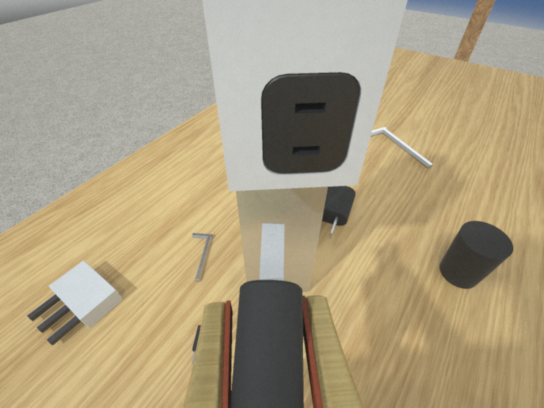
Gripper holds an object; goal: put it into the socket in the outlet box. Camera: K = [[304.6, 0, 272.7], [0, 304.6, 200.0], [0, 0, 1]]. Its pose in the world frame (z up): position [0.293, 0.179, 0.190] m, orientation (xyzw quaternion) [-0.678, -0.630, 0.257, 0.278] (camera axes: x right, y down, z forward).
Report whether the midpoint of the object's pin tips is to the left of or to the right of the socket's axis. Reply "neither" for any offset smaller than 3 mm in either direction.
left

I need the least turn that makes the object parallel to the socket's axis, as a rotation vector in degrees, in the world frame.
[0, -17, 6]

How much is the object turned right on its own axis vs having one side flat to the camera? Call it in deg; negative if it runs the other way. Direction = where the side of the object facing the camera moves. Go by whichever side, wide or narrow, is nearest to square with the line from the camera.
0

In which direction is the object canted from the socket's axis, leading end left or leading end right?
right

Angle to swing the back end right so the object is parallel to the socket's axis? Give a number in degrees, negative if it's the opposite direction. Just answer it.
8

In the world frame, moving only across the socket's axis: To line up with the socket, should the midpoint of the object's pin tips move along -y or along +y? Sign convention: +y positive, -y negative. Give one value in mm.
10

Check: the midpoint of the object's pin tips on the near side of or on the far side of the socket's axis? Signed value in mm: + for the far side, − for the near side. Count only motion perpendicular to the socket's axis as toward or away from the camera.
28

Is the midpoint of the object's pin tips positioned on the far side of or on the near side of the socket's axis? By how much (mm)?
far side, 28 mm

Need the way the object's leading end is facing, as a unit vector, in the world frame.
[-0.95, 0.10, 0.28]

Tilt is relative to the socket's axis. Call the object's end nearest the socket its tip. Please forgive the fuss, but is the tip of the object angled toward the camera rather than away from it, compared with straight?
Yes

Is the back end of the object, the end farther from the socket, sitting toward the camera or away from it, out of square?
Away from it
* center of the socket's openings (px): (308, 130)
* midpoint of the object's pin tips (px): (273, 231)
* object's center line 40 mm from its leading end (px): (267, 384)
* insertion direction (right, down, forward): [-0.07, -0.71, 0.70]
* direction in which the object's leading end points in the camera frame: [0.03, -0.88, 0.47]

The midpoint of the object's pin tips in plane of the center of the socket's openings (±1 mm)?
no
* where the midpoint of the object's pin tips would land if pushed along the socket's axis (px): (271, 209)
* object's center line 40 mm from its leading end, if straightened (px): (286, 378)
